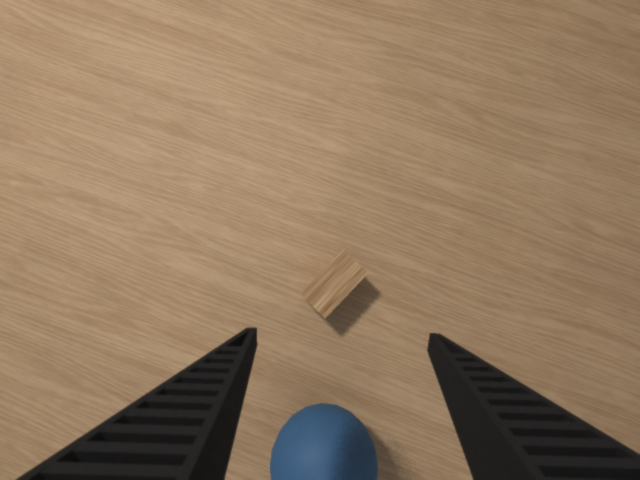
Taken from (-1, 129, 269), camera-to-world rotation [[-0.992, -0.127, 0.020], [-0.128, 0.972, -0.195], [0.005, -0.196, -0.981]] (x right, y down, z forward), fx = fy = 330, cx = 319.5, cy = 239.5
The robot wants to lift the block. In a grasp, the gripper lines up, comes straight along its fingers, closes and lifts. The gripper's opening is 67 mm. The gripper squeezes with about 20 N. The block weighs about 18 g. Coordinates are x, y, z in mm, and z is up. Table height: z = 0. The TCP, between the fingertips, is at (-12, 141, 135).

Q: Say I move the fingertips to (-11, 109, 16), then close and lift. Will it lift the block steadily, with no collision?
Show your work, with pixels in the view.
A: Open fingertips: (289, 279) and (377, 282)
Their height above the table: 16 mm
Way in: clear.
The fingers overlap it by 14 mm from their tips.
Width at the pads: 46 mm
Once gripped, the pads press on it head-on.
Weight: about 18 g
Center of mass: (333, 284)
The pads can hold that.
Answer: Yes

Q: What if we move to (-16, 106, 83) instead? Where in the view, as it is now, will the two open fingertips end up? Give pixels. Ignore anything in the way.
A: (290, 266) and (408, 269)

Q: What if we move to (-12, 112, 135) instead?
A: (268, 265) and (432, 270)

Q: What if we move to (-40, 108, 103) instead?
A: (333, 271) and (466, 275)

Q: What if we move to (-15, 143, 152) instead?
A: (255, 348) and (452, 354)
